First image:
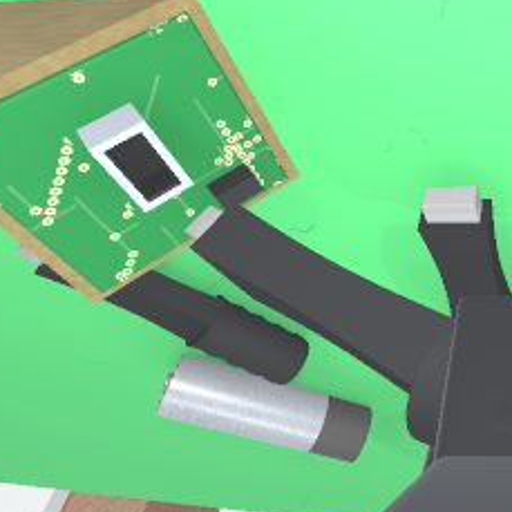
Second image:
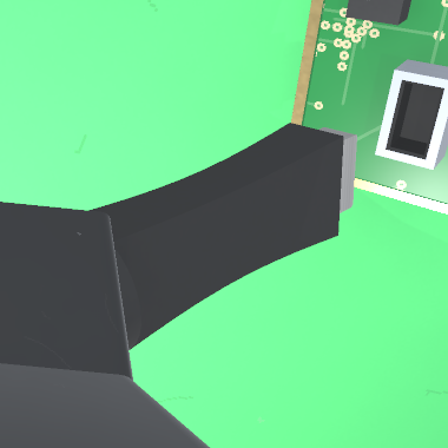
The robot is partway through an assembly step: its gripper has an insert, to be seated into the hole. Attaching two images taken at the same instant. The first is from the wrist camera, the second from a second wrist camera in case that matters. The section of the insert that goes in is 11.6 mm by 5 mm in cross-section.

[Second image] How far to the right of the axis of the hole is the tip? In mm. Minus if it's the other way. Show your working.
Tip at [340, 165], hole at [413, 120]
Gap along the axis ≈ 25.5 mm
Pushed straight in, it lands at [394, 115]
Its miss has a component of 19.8 px to the left
Scale that way ≈ 6.54 px/mm
Offset = 19.8 / 6.54 = 3.0 mm
=> -3.0
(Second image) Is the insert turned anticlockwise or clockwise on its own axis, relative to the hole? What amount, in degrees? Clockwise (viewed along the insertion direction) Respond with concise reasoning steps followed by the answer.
Across its tip, its midline runs from [338, 199] to [342, 131]
Matched to the hole, that would run from [334, 197] to [346, 132]
So it's rolled about 7° anticlockwise
=> 7° anticlockwise
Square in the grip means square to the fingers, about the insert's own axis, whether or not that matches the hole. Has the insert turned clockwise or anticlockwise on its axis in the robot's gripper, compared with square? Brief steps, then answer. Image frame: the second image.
Across its tip, its midline runs from [338, 199] to [342, 131]
Square in the fingers, that would run from [325, 192] to [356, 138]
So it's rolled about 24° anticlockwise
=> anticlockwise
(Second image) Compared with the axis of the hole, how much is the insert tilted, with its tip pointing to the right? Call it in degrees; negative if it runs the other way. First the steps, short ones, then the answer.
Tip at [340, 165]
30 mm back along its center line: [196, 235]
If it were straight, that would be at [249, 249]
The difference has a component of 59.0 px to the left
At about 7.95 px/mm, that's 59.0 / 7.95 = 7.4 mm
Its back end leans asin(7.4 / 30) = 14° that way, so its tip points to the right
=> 14
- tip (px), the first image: [219, 238]
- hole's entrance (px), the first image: [144, 168]
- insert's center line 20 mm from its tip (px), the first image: [305, 288]
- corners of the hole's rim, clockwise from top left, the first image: [107, 152], [139, 135], [178, 182], [149, 199]
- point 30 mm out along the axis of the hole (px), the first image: [213, 266]
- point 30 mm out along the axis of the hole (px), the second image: [350, 183]
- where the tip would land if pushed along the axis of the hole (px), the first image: [161, 159]
